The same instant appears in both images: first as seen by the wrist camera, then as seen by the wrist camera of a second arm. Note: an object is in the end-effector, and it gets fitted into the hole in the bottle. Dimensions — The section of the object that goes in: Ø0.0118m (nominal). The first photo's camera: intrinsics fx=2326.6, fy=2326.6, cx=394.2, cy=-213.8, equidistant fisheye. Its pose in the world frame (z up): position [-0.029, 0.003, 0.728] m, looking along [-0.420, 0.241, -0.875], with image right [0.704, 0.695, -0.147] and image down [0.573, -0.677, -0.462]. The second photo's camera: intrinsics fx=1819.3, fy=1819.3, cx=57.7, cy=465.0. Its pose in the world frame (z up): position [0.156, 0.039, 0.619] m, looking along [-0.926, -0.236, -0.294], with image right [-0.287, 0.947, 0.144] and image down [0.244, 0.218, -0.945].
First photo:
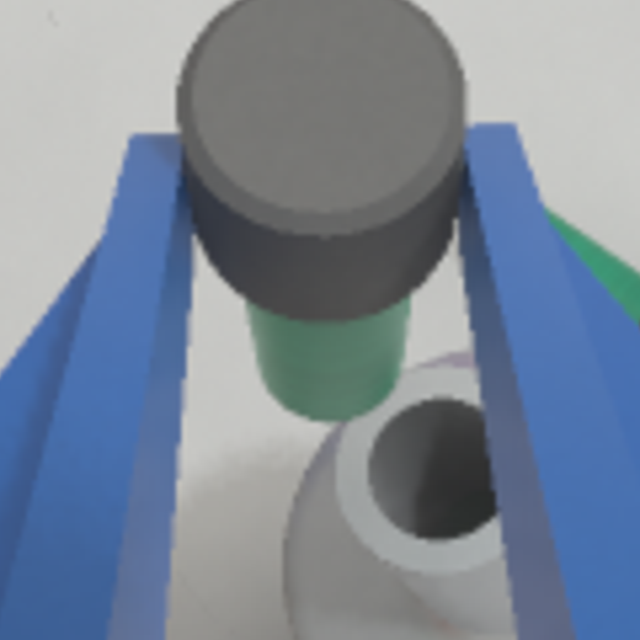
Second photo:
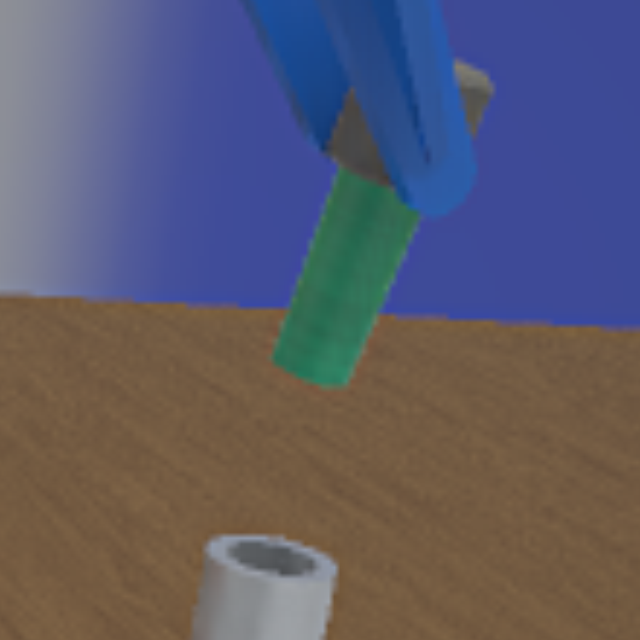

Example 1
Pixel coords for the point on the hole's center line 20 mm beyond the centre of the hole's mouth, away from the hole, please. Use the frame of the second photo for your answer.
(299, 414)
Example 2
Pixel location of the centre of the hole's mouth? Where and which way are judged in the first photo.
(440, 469)
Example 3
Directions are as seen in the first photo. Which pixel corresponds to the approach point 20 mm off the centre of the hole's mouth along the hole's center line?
(405, 418)
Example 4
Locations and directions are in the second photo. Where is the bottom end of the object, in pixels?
(309, 369)
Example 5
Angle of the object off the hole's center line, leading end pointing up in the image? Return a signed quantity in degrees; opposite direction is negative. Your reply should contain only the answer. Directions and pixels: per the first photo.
-6
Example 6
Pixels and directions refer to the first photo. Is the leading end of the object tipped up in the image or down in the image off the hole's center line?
Down
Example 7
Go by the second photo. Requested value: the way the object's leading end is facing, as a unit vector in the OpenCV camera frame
[-0.31, 0.88, 0.37]
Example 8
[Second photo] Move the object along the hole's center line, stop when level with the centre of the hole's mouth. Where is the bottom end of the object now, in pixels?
(275, 543)
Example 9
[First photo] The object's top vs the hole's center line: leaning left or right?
Right
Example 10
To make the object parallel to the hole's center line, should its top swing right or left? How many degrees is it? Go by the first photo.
Left, 9 degrees
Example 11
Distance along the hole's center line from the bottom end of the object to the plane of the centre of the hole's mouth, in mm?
24.6 mm
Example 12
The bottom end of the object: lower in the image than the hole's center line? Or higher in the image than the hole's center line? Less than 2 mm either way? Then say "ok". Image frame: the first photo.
Higher
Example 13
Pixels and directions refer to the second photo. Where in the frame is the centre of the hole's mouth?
(271, 558)
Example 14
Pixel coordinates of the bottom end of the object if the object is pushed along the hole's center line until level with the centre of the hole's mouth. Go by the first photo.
(381, 423)
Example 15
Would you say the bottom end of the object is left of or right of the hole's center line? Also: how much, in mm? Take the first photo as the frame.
Left, 4.9 mm
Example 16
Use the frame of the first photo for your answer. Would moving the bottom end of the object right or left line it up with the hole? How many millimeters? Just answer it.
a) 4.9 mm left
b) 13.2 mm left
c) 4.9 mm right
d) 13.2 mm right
c
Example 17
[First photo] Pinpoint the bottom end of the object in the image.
(330, 353)
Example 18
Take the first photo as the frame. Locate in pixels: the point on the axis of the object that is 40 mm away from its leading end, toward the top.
(322, 115)
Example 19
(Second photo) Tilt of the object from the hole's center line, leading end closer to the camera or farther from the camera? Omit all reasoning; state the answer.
Farther
